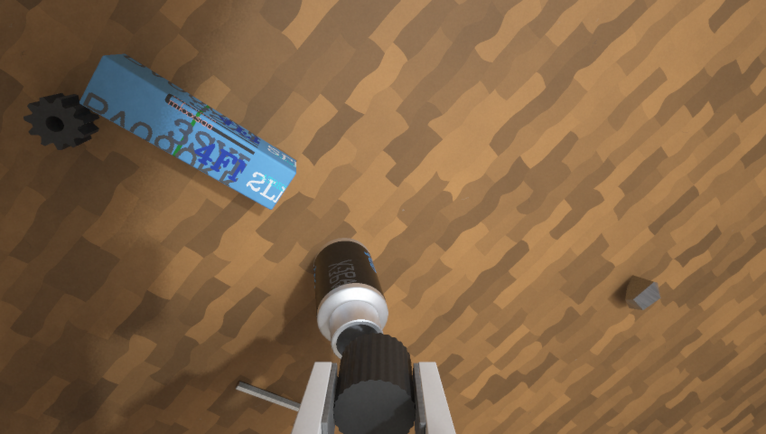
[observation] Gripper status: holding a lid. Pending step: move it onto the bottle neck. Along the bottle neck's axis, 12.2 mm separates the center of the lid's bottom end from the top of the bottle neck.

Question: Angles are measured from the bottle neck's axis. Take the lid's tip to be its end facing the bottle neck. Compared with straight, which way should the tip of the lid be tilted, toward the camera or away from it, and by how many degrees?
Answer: Toward the camera, 7°
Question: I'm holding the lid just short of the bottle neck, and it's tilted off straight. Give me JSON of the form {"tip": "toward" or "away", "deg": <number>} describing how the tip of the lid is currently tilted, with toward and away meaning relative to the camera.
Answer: {"tip": "away", "deg": 7}
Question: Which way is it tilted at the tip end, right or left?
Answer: right
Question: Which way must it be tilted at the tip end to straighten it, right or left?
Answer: left
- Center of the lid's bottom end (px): [375, 363]
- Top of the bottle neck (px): [358, 342]
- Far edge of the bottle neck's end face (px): [362, 361]
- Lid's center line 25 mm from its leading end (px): [374, 409]
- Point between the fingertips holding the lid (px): [375, 382]
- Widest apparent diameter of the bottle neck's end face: 51 px
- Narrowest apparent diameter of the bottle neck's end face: 40 px
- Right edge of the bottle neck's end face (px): [382, 336]
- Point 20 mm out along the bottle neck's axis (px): [364, 376]
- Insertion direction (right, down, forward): [-0.18, -0.39, 0.90]
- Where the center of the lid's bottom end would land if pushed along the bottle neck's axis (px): [371, 343]
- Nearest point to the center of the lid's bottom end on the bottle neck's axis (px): [362, 362]
